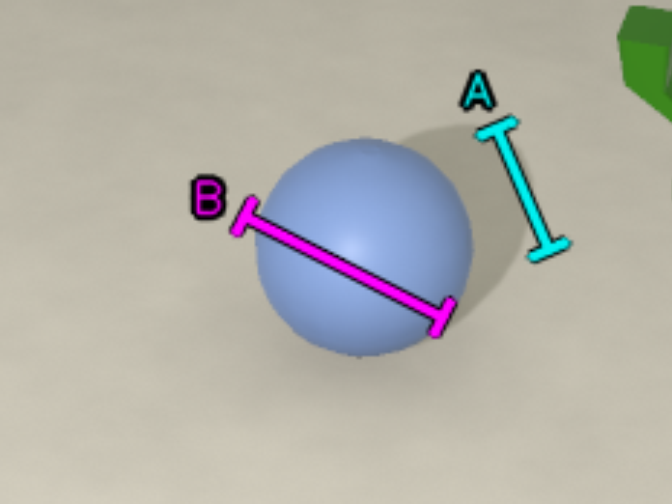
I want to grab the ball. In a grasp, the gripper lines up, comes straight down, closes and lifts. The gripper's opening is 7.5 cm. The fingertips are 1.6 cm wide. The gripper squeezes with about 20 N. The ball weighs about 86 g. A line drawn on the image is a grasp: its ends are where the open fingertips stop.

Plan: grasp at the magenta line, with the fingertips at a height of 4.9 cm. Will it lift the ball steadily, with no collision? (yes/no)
no
